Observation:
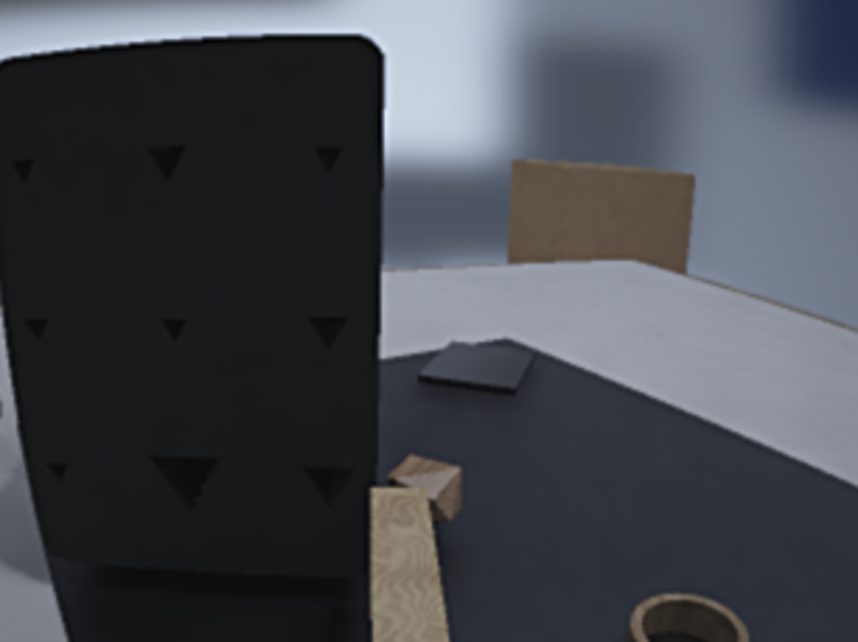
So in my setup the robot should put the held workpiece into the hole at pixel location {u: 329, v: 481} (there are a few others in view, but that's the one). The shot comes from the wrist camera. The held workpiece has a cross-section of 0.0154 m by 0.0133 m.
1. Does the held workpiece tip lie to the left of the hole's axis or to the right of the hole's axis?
Right
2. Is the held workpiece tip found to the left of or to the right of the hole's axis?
Right
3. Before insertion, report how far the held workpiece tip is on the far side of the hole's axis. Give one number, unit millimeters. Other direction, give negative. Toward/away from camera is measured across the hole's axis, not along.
+2
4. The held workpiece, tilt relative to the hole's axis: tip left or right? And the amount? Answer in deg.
Left, 1°
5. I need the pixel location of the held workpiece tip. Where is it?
(398, 500)
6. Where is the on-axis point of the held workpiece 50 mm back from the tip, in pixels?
(406, 610)
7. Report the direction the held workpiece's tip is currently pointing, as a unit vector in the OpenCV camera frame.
[0.00, -0.34, 0.94]
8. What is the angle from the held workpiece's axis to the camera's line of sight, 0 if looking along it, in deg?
30°
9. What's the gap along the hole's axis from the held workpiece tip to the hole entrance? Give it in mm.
7 mm
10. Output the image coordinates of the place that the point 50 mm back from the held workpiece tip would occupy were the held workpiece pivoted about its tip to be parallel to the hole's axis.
(403, 610)
